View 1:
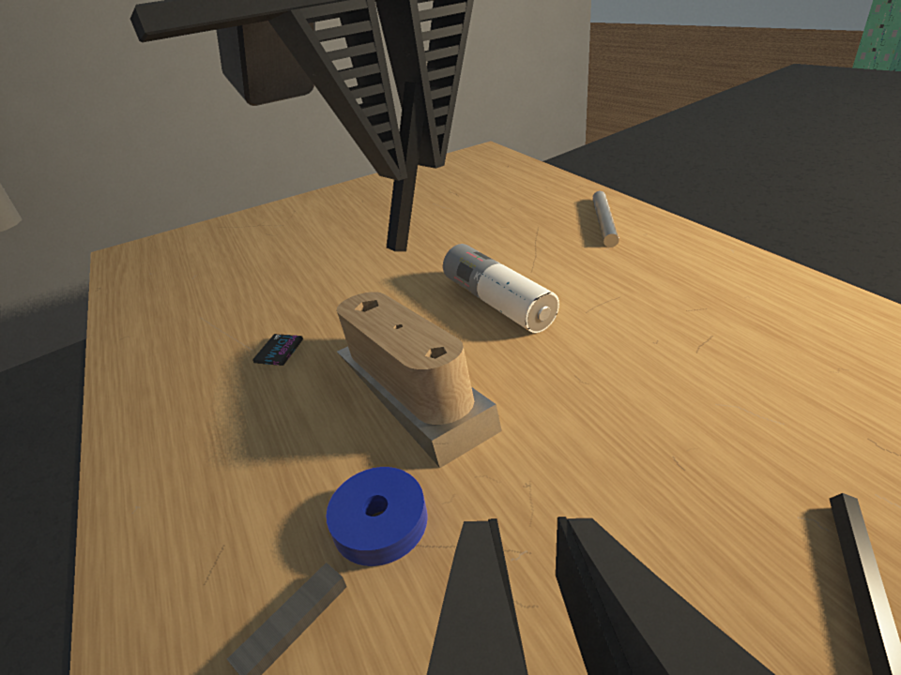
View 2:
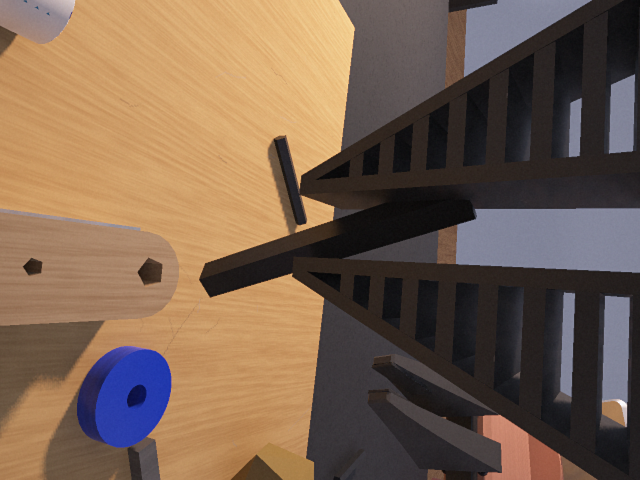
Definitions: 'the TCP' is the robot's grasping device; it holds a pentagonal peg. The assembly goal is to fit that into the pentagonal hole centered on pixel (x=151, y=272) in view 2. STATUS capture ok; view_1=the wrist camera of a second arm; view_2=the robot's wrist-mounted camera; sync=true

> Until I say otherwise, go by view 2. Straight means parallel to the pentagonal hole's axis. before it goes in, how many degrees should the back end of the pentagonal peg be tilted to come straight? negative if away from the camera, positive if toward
+7°

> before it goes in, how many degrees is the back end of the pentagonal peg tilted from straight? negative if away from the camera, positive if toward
-7°

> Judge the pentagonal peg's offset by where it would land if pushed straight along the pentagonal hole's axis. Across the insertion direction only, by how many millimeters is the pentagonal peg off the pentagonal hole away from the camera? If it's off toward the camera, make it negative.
-12.7 mm

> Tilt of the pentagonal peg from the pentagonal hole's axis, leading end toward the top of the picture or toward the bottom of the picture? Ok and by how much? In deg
down, 19°

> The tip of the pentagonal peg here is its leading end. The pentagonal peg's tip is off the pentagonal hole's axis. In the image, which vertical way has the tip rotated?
Down
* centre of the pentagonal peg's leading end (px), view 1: (396, 248)
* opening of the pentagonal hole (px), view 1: (436, 352)
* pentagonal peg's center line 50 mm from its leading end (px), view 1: (416, 92)
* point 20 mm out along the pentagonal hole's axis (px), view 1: (425, 303)
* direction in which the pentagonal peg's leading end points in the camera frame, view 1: [-0.16, 0.89, 0.43]
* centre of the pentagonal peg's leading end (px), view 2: (211, 280)
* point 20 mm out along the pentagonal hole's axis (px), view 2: (200, 277)
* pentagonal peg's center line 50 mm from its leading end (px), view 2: (454, 204)
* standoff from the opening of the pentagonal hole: 37.5 mm
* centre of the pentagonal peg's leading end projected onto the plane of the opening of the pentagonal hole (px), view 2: (107, 270)
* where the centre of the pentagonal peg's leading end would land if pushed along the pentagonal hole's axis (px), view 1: (419, 340)
